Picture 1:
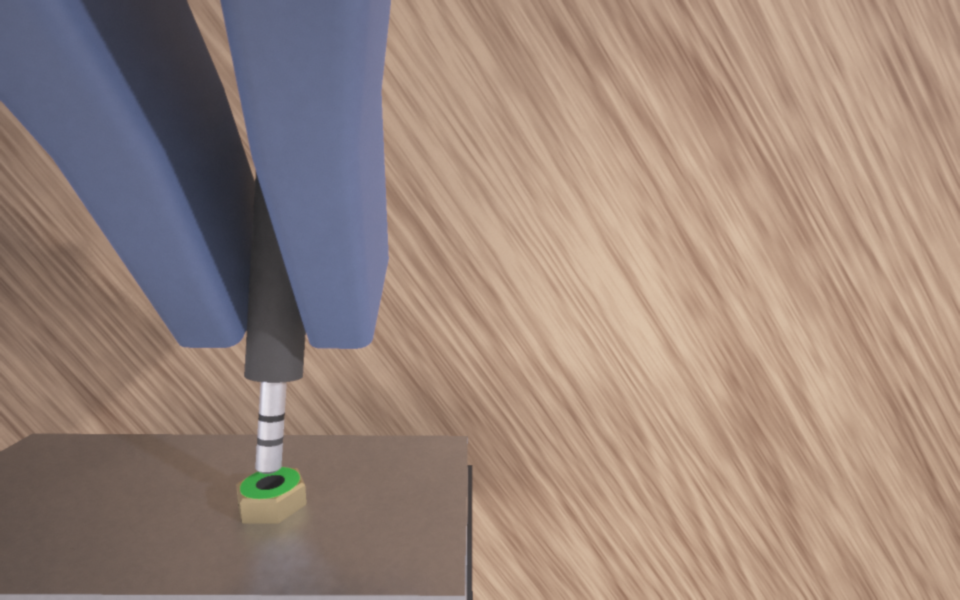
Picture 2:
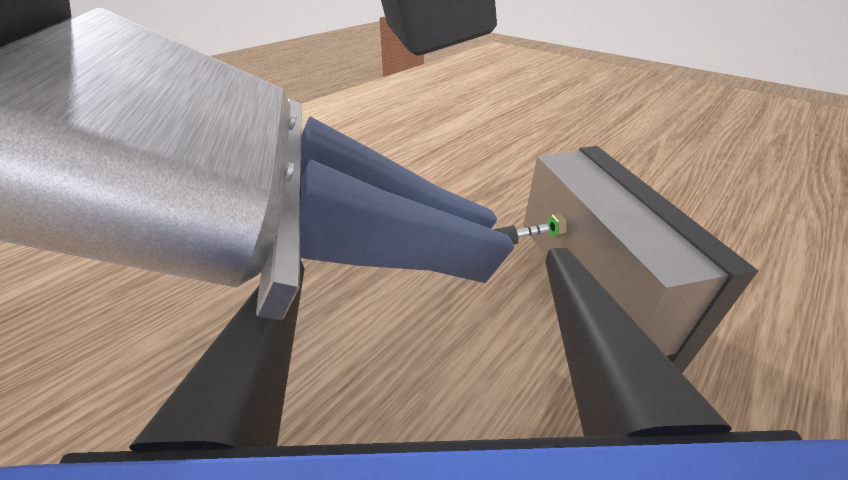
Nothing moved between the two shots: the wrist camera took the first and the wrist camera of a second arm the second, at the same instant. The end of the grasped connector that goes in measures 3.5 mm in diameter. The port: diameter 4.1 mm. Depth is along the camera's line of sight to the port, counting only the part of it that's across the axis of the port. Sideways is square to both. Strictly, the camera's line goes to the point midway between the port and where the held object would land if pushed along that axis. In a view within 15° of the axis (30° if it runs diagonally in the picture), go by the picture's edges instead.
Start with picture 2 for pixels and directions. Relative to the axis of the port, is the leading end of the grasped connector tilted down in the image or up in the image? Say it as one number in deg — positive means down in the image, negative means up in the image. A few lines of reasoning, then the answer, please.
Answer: Leading end at (548, 227)
10 mm back along its center line: (524, 232)
If it were straight, that would be at (525, 230)
The difference has a component of 1.4 px down in the image
At about 2.45 px/mm, that's 1.4 / 2.45 = 0.6 mm
Its rear end leans asin(0.6 / 10) = 3° that way, so its leading end points up in the image
So: -3

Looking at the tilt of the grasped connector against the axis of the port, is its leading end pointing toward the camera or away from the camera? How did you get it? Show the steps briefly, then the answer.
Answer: If it were straight, the grasped connector would be seen about 62° from end-on
It's seen about 71° from end-on
Its rear end leans 71 - 62 = 9° away from the camera, so its leading end points toward the camera
So: Toward
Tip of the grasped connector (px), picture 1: (268, 470)
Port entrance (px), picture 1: (270, 482)
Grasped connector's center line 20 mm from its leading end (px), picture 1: (276, 334)
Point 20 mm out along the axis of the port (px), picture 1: (258, 352)
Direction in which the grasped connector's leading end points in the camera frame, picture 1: [-0.09, 0.99, 0.08]
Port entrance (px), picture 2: (552, 226)
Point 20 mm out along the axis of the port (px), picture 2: (507, 233)
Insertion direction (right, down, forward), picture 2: [0.97, -0.15, 0.18]
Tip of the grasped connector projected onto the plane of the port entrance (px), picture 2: (552, 226)
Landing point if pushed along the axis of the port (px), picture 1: (269, 482)
